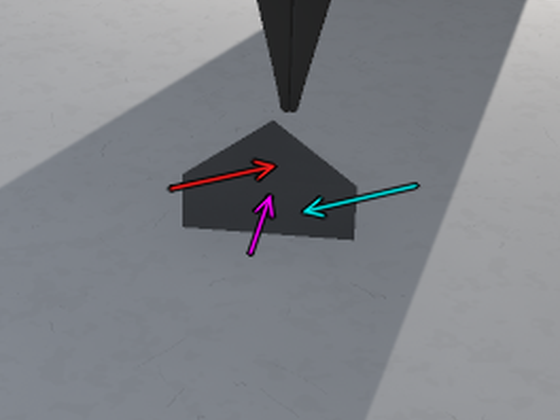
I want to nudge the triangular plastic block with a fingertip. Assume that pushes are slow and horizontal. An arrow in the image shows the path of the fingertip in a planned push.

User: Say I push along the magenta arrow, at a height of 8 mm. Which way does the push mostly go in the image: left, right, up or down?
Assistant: up

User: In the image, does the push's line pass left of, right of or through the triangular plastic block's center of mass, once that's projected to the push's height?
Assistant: Through it

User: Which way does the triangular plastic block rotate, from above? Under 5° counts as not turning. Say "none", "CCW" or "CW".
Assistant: none
